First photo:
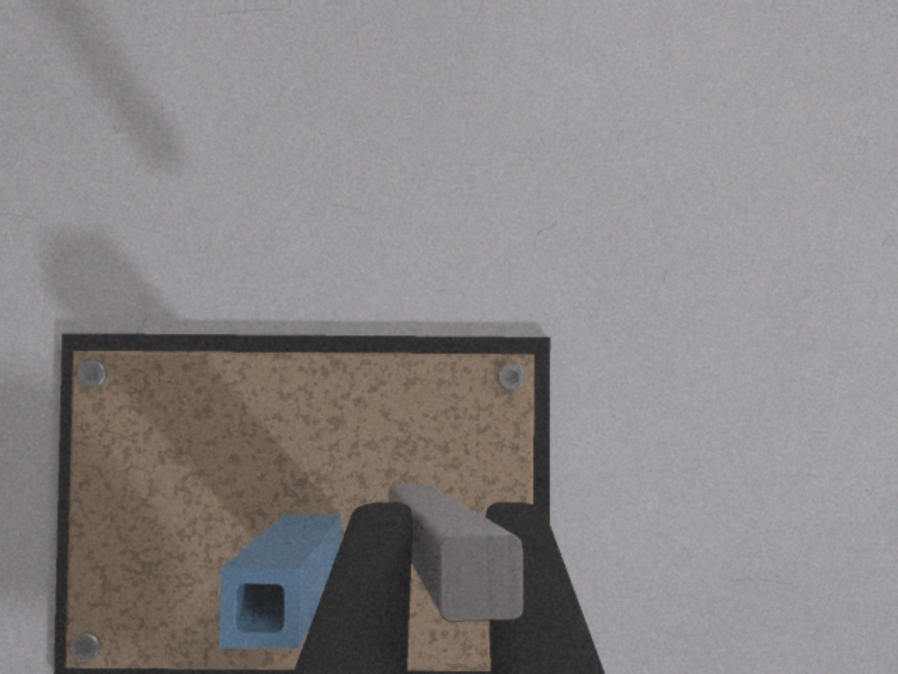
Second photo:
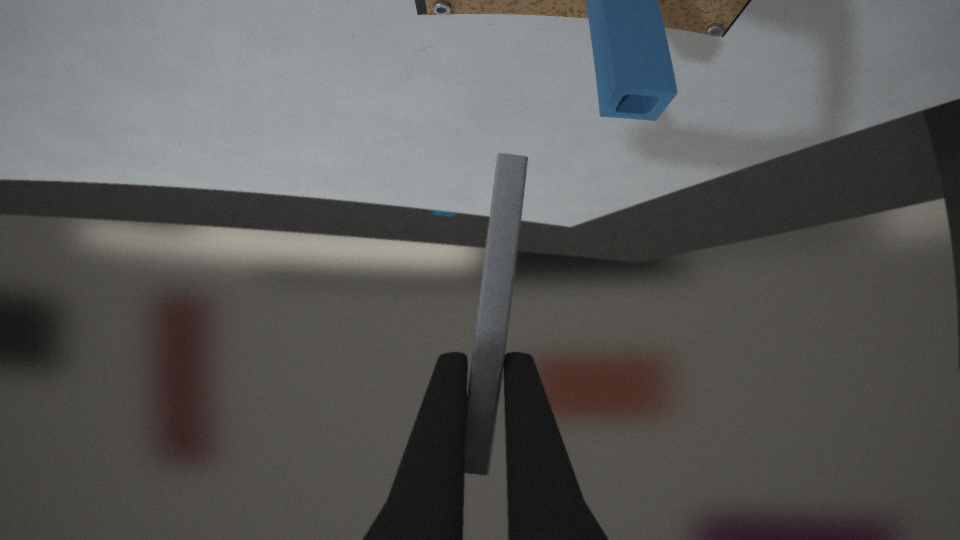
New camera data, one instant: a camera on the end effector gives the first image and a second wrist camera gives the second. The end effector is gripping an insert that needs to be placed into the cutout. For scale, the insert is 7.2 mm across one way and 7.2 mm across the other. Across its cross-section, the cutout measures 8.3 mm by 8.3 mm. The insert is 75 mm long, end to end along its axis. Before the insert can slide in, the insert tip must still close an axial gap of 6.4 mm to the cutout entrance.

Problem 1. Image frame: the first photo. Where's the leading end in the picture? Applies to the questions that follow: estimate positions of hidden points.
(410, 505)
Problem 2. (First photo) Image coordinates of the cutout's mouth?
(259, 608)
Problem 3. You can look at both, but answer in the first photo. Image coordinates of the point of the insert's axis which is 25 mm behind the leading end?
(425, 520)
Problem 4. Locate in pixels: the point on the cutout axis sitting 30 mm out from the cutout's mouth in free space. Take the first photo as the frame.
(216, 662)
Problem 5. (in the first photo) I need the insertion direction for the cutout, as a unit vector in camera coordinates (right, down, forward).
[0.00, 0.04, 1.00]
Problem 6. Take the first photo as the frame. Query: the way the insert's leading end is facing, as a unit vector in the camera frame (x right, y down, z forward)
[-0.12, 0.10, 0.99]
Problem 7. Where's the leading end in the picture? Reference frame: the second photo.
(512, 159)
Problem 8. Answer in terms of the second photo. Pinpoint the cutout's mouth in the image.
(637, 104)
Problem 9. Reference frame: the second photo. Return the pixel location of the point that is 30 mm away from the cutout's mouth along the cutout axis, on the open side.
(651, 241)
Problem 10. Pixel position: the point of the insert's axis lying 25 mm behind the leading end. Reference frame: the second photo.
(499, 261)
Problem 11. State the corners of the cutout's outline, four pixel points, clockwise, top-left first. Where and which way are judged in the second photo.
(624, 94), (661, 97), (648, 114), (614, 112)
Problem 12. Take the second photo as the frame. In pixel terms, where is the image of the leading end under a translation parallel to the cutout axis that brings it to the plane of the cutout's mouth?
(511, 135)
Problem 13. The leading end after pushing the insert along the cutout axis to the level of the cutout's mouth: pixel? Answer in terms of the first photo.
(412, 500)
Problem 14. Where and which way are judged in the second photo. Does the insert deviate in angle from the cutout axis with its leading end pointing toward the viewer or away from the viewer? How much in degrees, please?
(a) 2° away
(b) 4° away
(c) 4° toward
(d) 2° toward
d
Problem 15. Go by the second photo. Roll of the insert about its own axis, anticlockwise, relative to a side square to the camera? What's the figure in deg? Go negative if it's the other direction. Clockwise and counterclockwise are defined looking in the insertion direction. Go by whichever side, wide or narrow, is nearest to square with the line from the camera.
-1
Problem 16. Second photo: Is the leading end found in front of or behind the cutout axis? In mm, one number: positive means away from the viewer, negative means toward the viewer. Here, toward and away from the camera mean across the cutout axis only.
12.7
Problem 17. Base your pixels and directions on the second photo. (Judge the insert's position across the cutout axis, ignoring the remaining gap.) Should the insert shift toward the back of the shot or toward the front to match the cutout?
Toward the front
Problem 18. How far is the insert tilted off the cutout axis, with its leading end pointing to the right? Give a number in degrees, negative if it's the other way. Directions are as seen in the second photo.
8
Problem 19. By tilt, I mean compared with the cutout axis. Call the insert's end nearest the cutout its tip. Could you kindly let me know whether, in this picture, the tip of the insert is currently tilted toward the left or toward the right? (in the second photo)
The tip is tilted toward the right.
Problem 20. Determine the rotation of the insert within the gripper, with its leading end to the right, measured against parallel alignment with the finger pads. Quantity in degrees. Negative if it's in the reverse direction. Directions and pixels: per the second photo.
7
